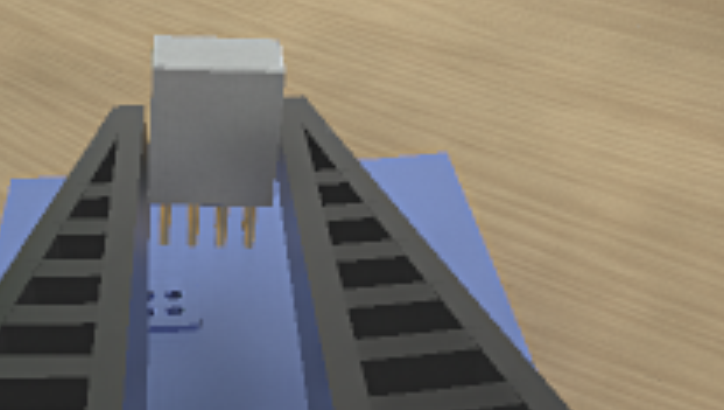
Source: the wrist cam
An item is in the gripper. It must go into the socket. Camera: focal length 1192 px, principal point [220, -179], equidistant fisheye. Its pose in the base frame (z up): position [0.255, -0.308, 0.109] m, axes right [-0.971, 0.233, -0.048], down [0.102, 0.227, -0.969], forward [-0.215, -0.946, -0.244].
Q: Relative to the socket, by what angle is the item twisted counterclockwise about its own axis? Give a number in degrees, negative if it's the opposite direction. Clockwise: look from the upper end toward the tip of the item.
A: 0.0

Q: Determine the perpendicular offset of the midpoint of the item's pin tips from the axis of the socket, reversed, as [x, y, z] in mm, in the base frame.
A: [9.7, -2.6, 0.0]

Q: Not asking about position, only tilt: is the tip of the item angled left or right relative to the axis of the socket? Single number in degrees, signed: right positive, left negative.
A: -5.8

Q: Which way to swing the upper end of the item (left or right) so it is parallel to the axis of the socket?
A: Left

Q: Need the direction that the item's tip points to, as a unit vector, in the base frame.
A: [0.09, -0.07, -0.99]

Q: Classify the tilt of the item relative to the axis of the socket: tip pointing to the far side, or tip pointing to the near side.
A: Far side

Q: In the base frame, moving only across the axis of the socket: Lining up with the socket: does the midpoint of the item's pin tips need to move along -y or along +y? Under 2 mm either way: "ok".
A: -y

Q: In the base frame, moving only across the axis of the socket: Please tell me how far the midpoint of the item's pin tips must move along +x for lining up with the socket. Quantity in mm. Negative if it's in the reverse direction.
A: 10
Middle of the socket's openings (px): [133, 304]
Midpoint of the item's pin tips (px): [206, 235]
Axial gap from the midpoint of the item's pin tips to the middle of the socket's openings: 11 mm
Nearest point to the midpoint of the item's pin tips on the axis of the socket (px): [126, 236]
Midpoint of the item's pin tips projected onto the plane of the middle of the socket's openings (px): [210, 303]
